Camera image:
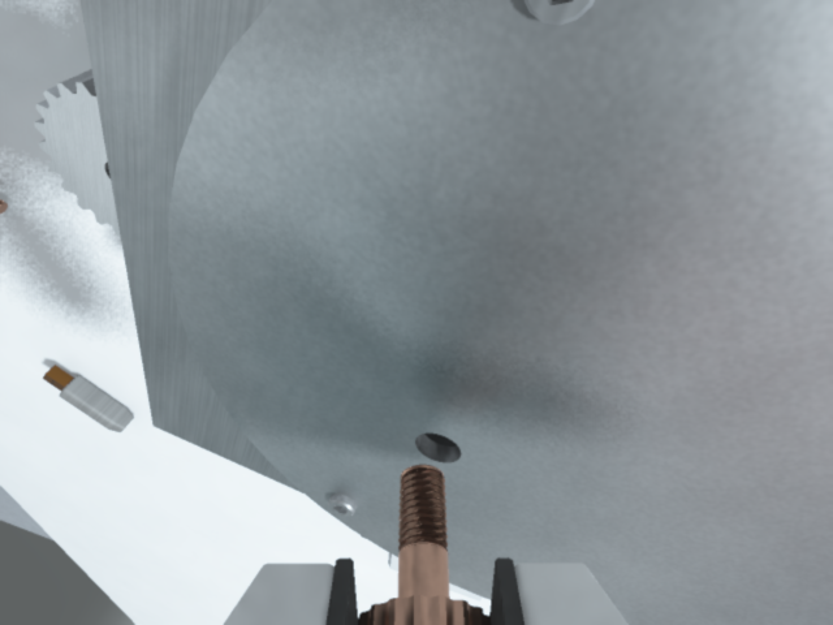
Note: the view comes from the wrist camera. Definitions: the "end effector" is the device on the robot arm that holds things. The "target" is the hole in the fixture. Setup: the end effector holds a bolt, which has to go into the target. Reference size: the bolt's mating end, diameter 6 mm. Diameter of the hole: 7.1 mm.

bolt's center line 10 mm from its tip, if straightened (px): (397, 548)
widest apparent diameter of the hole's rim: 48 px
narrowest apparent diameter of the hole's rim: 26 px
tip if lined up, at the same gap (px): (423, 492)
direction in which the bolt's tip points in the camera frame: [0.00, -0.63, 0.78]
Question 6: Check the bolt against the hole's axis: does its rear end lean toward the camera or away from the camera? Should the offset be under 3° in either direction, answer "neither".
toward
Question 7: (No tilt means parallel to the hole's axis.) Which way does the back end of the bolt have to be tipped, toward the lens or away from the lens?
Away from the lens
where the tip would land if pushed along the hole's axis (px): (437, 431)
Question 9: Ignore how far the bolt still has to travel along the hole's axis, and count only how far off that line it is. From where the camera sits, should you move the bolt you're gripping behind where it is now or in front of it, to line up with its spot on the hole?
Behind
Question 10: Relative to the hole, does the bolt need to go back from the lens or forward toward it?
Back from the lens, 4.0 mm.
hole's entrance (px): (437, 448)
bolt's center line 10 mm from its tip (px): (423, 550)
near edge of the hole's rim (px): (442, 435)
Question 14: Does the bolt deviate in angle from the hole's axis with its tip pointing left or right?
left
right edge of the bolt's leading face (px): (443, 478)
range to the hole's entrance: 8.1 cm
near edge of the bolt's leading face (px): (425, 463)
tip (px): (422, 476)
